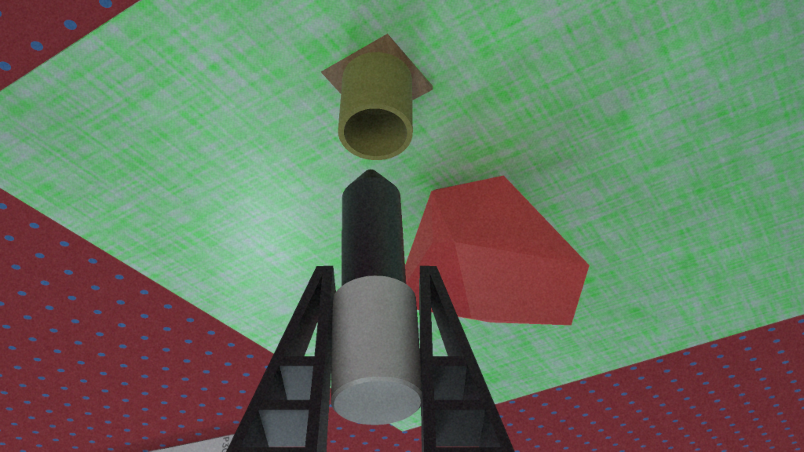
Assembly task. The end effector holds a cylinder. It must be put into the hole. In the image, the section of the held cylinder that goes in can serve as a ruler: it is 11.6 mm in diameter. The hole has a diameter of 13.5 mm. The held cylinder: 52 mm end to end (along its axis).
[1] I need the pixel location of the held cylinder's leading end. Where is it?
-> (370, 174)

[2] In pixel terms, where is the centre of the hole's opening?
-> (375, 133)

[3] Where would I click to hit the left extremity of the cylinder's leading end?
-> (364, 174)

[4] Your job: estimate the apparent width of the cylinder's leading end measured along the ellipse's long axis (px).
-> 13

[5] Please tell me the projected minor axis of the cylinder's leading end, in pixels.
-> 9

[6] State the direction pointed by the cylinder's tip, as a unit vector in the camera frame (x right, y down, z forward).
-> [-0.05, -0.74, 0.67]

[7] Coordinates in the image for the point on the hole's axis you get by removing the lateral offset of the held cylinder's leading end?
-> (374, 170)

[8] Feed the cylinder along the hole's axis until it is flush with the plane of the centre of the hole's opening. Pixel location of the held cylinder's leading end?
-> (372, 136)

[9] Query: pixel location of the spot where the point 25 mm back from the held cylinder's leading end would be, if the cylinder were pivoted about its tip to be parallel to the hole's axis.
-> (366, 270)

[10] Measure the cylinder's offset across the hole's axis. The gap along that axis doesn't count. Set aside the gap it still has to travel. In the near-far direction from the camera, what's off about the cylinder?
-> It's too far from the camera.

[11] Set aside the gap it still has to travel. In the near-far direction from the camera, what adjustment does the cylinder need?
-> Move it nearer the camera.

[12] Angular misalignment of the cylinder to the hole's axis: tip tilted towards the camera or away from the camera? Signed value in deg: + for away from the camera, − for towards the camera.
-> 1

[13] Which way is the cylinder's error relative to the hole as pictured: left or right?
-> Left
